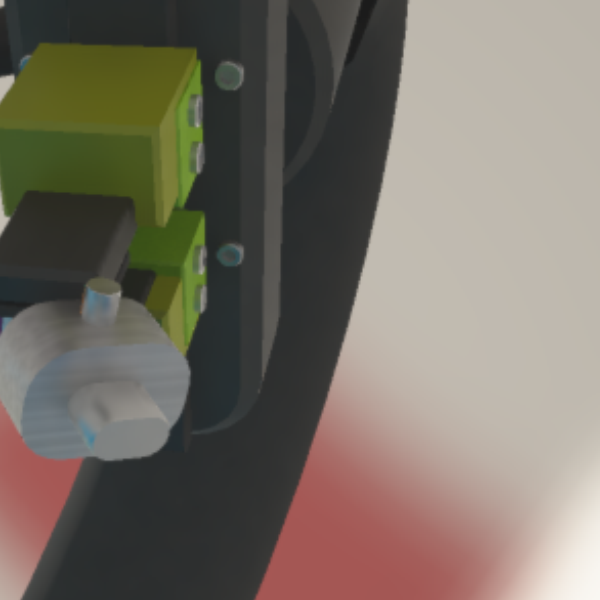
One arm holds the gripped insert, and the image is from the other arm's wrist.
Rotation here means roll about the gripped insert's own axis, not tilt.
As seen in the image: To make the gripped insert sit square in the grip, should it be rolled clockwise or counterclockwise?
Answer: counterclockwise
